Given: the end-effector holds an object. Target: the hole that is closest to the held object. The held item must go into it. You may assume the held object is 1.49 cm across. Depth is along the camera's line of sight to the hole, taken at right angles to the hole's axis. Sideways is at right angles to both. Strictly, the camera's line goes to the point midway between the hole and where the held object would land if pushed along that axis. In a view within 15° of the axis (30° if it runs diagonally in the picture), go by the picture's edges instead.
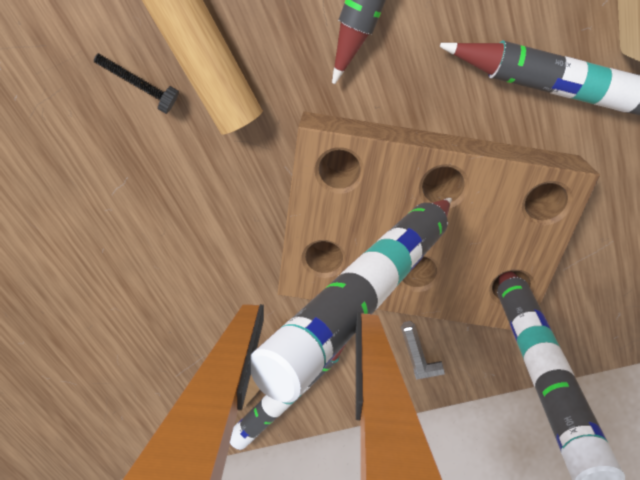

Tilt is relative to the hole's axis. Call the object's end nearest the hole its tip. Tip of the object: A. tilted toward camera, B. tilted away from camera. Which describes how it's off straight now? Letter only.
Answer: B
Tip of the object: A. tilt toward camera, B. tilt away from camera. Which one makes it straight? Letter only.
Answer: A
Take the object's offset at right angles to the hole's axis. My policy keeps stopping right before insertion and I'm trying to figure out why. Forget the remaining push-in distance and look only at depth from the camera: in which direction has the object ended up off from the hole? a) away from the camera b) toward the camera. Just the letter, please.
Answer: a
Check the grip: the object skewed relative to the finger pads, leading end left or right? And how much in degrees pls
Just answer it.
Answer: right, 28.5°
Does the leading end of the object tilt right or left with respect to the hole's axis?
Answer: right
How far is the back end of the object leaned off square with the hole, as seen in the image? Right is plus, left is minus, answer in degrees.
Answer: -24.7°
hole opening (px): (443, 187)
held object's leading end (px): (449, 199)
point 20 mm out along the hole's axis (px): (451, 208)
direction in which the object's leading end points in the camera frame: [0.53, -0.40, 0.75]
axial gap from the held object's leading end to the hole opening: 0.0094 m
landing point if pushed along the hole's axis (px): (446, 190)
